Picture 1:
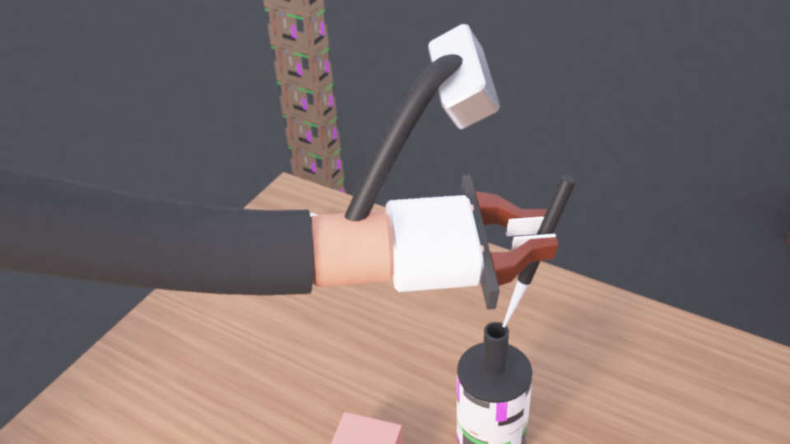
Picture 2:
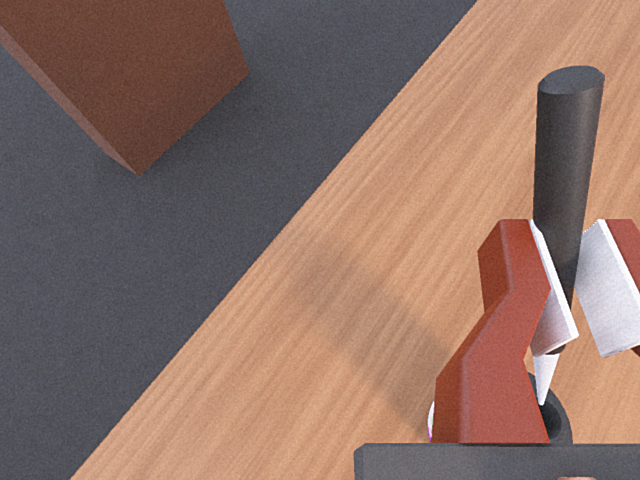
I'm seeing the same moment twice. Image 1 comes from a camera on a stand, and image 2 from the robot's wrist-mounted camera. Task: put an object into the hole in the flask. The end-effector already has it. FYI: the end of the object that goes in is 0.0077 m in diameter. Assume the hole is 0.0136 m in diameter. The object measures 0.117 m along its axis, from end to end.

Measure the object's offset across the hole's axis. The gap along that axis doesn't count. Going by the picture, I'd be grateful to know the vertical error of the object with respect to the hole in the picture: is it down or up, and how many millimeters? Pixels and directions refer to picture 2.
Up, 4.8 mm

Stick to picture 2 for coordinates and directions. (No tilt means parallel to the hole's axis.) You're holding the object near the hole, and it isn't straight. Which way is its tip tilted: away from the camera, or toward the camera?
away

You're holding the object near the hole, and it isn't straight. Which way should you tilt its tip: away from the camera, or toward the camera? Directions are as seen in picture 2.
toward

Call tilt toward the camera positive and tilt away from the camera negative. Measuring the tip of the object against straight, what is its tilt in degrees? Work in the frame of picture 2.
-6.9°

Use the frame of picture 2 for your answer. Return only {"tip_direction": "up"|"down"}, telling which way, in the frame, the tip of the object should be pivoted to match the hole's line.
{"tip_direction": "up"}

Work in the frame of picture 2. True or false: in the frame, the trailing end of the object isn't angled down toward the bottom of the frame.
True

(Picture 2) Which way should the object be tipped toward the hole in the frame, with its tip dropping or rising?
rising
